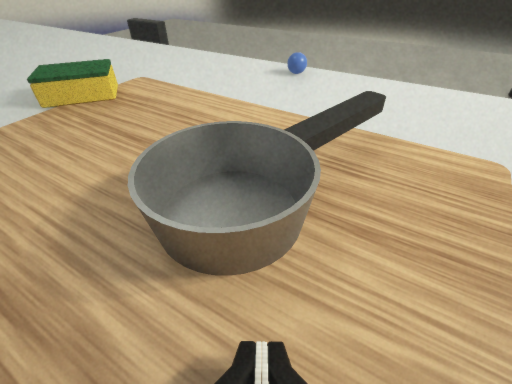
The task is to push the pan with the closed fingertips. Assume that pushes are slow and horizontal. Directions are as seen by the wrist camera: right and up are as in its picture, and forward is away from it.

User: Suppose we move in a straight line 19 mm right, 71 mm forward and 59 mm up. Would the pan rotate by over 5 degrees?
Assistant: Yes.
